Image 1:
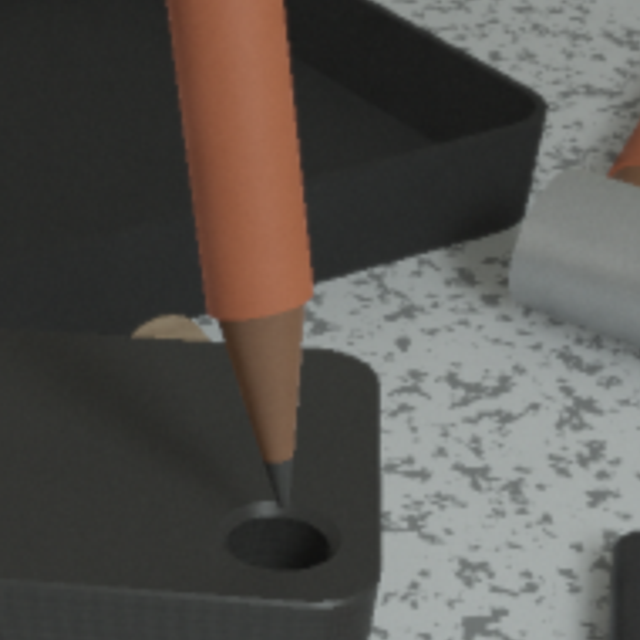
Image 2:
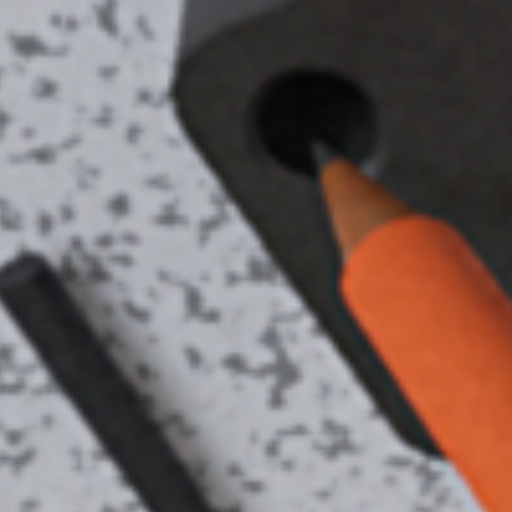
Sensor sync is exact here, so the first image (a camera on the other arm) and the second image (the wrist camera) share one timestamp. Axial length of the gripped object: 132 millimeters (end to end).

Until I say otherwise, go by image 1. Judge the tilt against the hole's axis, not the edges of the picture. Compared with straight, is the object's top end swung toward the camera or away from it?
The top end is swung away from the camera.
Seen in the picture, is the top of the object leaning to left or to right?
left
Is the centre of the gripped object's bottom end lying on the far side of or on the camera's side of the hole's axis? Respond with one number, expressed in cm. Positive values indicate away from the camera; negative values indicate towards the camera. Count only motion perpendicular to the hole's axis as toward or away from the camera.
-0.02
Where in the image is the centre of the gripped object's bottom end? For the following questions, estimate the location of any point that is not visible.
(283, 506)
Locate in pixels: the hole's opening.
(279, 535)
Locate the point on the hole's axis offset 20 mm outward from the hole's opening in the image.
(298, 398)
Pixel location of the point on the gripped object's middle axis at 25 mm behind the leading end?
(261, 314)
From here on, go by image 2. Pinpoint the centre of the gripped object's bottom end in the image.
(319, 147)
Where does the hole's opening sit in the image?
(319, 131)
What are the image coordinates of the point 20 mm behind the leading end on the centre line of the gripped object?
(384, 240)
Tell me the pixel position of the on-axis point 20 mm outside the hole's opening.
(322, 211)
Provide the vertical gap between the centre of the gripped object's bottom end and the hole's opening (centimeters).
0.46
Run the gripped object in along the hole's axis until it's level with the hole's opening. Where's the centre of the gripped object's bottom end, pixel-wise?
(318, 130)
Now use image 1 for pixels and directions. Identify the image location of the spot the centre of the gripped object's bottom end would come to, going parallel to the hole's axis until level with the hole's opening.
(279, 536)
